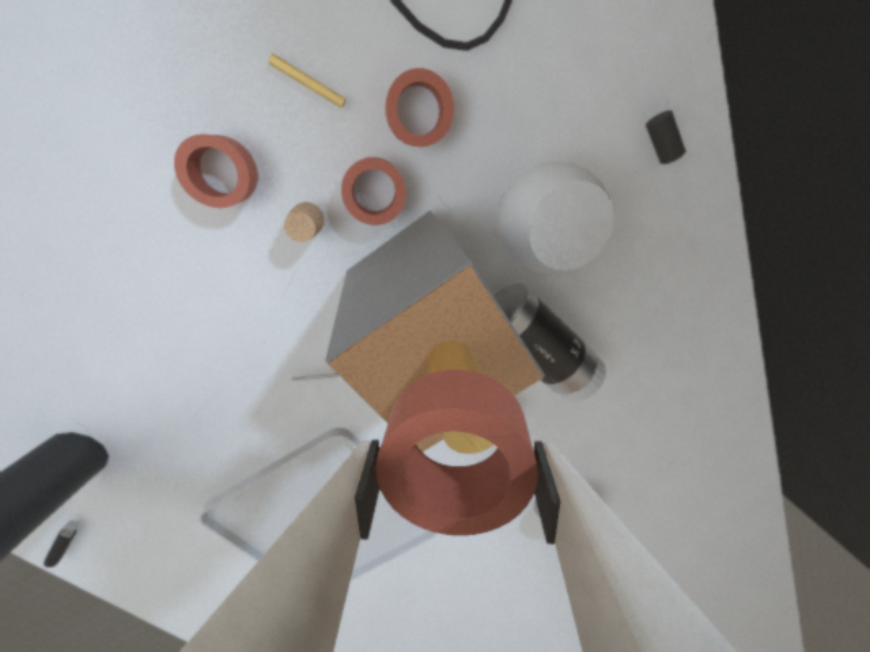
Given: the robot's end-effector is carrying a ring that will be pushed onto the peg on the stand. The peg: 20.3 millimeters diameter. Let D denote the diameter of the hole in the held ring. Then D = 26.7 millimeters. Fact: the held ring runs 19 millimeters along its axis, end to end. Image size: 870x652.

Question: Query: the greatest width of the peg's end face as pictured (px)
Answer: 62 px

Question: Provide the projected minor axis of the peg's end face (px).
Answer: 47 px

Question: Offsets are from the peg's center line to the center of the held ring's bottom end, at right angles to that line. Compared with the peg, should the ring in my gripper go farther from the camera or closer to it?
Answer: It should go farther from the camera.

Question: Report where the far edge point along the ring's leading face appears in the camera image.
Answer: (471, 481)

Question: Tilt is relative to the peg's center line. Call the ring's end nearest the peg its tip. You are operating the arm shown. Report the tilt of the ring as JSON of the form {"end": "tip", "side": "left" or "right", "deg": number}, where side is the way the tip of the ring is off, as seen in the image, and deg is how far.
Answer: {"end": "tip", "side": "right", "deg": 10}

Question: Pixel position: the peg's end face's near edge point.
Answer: (466, 407)

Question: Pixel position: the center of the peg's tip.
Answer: (473, 430)

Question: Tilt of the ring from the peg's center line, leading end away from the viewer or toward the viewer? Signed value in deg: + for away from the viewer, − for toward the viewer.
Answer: 8

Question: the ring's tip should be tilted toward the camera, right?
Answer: yes

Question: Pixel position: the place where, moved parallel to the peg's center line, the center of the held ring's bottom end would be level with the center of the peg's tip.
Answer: (450, 407)

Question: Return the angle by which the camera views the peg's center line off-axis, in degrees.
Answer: 43°

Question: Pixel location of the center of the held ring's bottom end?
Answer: (456, 429)

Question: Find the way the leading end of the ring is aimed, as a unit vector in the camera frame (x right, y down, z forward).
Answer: [0.07, -0.36, 0.93]

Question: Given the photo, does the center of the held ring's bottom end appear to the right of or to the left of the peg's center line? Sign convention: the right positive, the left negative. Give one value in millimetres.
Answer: -4.8

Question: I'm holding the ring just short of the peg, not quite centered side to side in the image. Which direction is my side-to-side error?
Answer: Leftward.

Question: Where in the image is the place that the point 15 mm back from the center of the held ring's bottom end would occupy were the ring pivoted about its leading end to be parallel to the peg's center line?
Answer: (468, 469)
